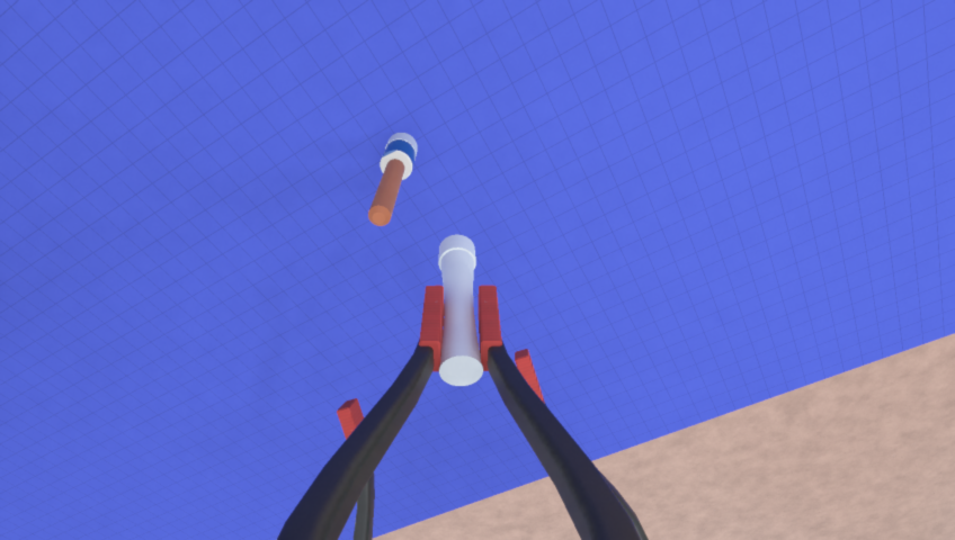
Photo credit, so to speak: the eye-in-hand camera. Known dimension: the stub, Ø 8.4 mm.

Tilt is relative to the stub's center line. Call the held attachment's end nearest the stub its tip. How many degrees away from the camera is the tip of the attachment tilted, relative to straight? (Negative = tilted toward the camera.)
-3°
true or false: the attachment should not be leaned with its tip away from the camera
false
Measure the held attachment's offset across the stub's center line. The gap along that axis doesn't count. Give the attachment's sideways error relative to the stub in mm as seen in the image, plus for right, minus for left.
+30.3 mm
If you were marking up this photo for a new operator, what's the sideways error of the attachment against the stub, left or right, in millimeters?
Right, 30.3 mm
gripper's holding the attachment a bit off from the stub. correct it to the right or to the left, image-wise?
to the left
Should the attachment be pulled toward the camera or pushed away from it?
pulled
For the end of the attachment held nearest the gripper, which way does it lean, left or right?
right
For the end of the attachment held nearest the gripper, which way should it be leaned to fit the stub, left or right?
left
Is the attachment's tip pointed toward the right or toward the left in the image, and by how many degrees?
Toward the left, 2°
